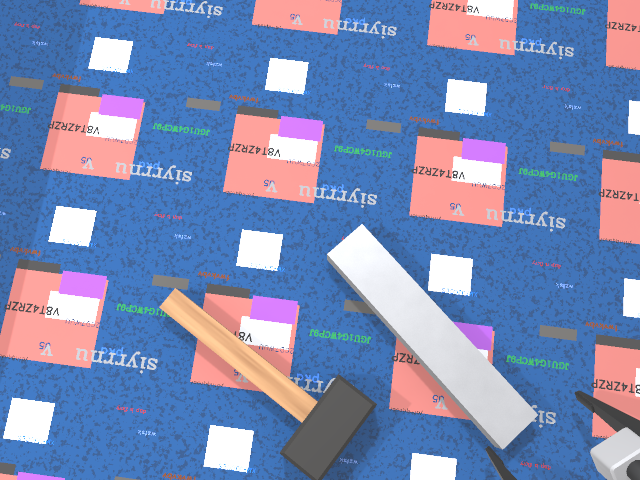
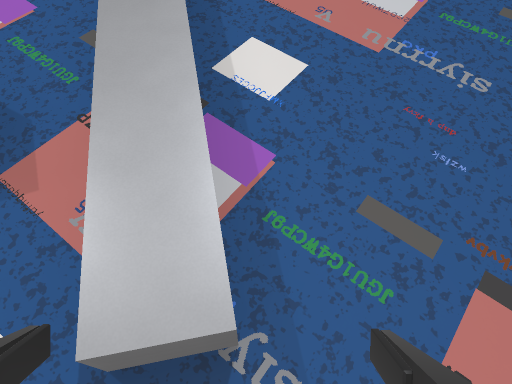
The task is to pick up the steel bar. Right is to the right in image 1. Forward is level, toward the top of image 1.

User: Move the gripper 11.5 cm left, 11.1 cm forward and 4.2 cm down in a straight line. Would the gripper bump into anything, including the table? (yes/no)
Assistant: yes
